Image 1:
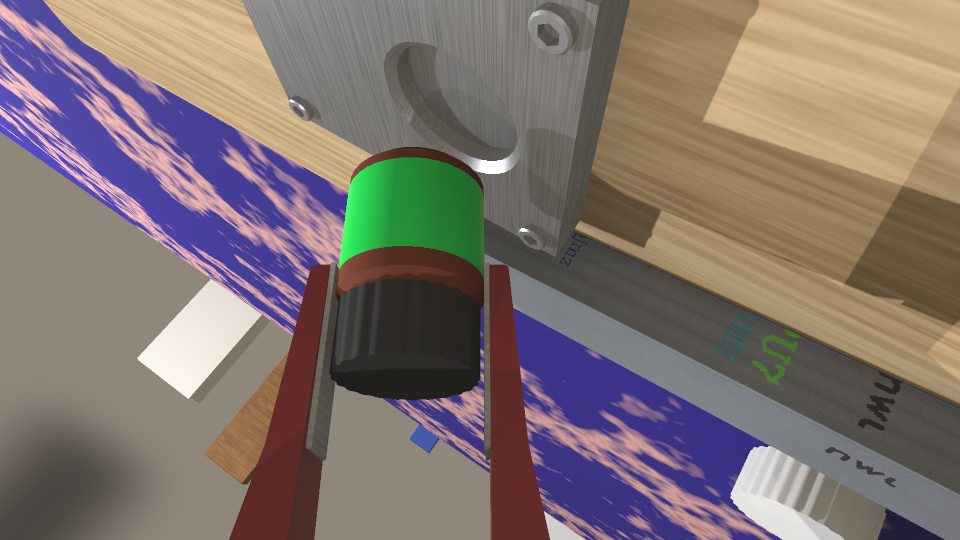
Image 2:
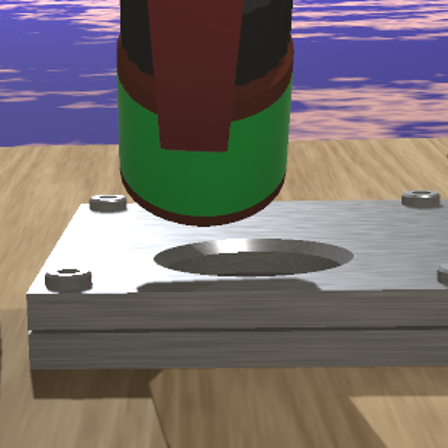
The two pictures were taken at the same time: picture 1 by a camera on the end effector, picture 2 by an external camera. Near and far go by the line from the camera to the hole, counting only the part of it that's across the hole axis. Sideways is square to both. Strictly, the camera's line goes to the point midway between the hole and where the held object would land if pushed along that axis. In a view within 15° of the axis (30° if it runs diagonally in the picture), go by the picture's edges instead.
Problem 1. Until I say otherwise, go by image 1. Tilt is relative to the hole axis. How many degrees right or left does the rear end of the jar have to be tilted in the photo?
27.9° left.

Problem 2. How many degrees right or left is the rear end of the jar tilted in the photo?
27.9° right.

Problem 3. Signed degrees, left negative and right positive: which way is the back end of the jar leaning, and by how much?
+27.9°

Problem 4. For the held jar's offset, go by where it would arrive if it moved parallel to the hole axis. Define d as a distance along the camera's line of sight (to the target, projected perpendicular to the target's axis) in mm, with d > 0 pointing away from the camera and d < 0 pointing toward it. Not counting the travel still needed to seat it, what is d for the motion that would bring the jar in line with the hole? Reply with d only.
-6.6

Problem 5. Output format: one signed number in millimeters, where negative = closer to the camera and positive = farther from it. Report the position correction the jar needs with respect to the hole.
-6.6

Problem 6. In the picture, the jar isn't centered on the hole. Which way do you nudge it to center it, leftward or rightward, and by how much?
Leftward, 3.8 mm

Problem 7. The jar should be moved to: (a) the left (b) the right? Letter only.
a

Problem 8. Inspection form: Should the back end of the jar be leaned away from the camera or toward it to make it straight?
The back end should be leaned 20.2° away from the camera.
